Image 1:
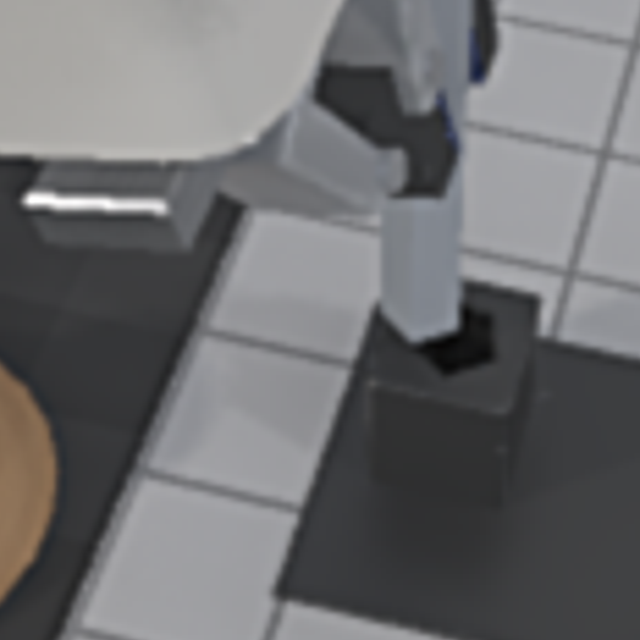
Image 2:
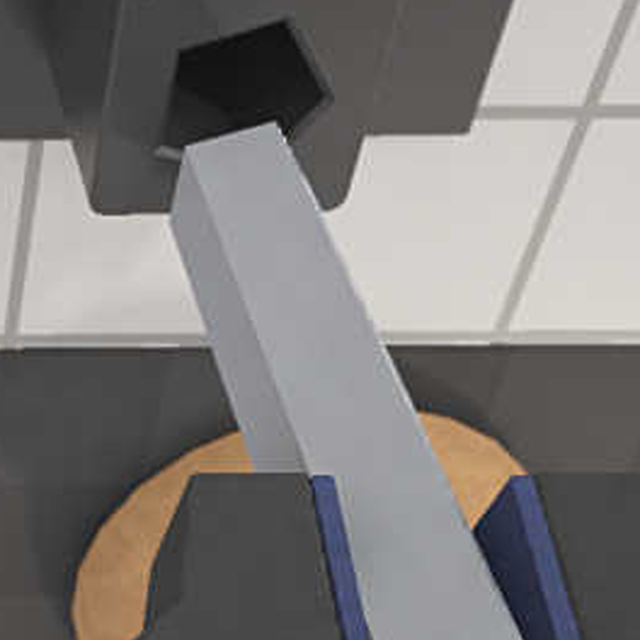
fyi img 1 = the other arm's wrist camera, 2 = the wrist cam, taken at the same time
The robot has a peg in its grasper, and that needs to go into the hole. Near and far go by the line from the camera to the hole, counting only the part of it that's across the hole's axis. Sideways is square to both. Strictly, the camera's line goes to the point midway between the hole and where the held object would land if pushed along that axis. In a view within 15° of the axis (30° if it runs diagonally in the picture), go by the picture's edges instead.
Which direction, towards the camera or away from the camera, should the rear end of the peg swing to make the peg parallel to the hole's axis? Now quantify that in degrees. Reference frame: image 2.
0°
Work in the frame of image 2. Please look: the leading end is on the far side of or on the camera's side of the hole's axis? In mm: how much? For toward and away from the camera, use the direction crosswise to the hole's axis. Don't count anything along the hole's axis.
3.9 mm to the far side
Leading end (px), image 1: (423, 309)
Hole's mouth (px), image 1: (456, 336)
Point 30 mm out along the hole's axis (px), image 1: (461, 195)
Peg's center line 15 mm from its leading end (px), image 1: (424, 240)
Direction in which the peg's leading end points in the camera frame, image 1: [-0.04, 0.62, 0.78]
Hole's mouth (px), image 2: (241, 102)
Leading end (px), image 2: (236, 185)
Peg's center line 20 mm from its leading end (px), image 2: (299, 339)
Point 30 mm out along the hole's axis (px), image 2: (344, 333)
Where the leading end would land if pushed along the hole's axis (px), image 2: (224, 157)
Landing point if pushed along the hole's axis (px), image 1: (422, 327)
